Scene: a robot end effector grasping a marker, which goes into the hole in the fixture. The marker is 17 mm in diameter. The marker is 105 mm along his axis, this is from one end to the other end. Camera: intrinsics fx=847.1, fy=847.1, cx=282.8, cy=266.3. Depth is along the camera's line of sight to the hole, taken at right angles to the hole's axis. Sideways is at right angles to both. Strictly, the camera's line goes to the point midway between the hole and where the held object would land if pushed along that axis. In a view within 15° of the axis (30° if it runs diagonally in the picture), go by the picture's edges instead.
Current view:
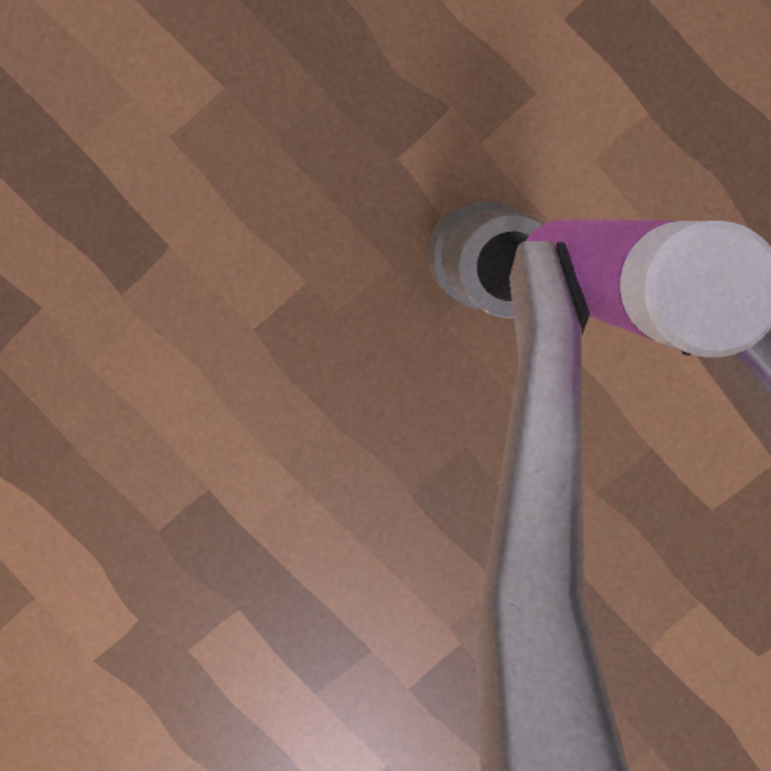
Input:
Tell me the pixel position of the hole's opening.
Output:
(512, 266)
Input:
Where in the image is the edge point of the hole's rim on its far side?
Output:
(545, 278)
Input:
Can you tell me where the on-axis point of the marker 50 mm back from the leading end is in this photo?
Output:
(579, 265)
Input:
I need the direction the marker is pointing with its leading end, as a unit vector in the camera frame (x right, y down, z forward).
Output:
[0.04, -0.06, 1.00]
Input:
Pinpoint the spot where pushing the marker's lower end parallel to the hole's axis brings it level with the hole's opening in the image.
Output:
(514, 252)
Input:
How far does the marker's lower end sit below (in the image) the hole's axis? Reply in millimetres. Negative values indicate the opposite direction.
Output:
-3.4
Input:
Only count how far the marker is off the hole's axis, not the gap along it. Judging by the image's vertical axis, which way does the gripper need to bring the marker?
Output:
Down
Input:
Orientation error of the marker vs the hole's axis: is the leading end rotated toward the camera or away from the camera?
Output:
Away
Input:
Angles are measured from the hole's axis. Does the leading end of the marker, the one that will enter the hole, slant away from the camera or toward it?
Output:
away
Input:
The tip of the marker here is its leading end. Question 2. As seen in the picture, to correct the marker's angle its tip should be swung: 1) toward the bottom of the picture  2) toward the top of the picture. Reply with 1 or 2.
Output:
2
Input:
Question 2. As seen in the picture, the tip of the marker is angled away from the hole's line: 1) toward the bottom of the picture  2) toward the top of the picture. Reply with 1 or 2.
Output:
1
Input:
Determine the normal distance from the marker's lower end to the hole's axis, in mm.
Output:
3.5 mm
